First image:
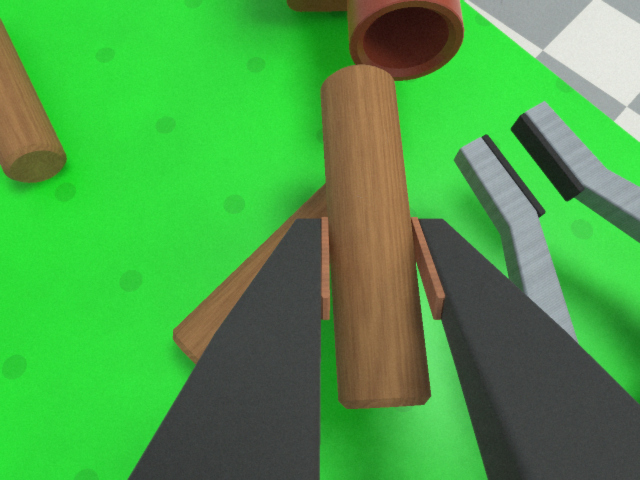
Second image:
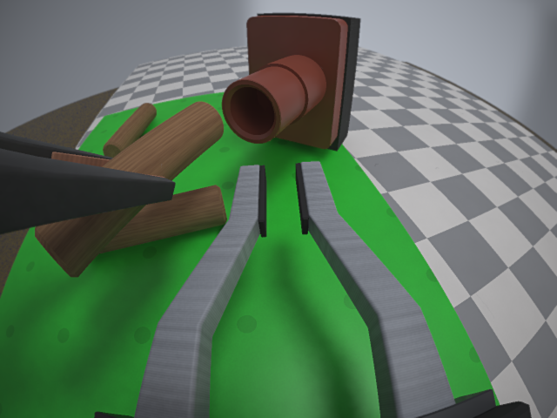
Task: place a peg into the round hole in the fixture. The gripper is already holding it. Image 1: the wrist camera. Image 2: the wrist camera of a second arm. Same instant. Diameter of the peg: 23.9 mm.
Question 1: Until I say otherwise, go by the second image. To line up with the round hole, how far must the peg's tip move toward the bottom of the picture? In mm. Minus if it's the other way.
+8.5
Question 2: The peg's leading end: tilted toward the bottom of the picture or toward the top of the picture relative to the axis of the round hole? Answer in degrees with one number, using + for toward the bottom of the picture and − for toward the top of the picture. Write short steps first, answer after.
Leading end at [207, 120]
50 mm back along its center line: [136, 175]
If it were straight, that would be at [133, 171]
The difference has a component of 4.8 px toward the bottom of the picture
At about 2.34 px/mm, that's 4.8 / 2.34 = 2.1 mm
Its rear end leans asin(2.1 / 50) = 2° that way, so its leading end points toward the top of the picture
Answer: -2
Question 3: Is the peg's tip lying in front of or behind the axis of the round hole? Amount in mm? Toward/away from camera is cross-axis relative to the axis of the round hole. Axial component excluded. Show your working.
The second image: leading end at [207, 120], round hole at [249, 113]
The first image: leading end at [357, 84], round hole at [405, 45]
Let g be the gap along the axis, d the offset away from the second image's camera, and s the offset downward in the second image
s ≈ -8.5 mm
In the second image it looks 20.3 mm out along the axis: 0.64 g + 0.77 d + 0.04 s = 20.3
In the first image it looks -16.5 mm across the axis (right is positive): -0.94 d + 0.35 s = -16.5
Solving: g = 14.9 mm, d = 14.4 mm
Answer: Behind, 14.4 mm
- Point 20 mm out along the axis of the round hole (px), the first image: [410, 95]
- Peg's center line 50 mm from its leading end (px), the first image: [369, 231]
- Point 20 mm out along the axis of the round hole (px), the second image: [226, 128]
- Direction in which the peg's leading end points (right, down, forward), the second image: [0.43, -0.64, 0.63]
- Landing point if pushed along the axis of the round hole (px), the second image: [224, 110]
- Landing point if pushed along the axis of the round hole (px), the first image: [355, 47]
